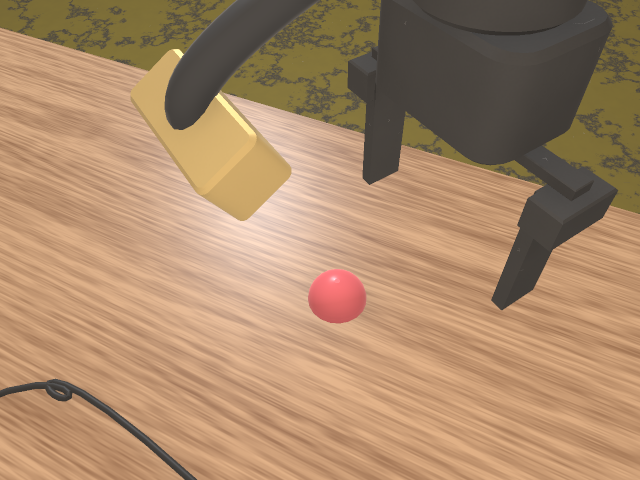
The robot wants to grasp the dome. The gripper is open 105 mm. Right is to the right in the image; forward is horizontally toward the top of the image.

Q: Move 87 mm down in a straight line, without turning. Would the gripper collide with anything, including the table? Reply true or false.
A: true
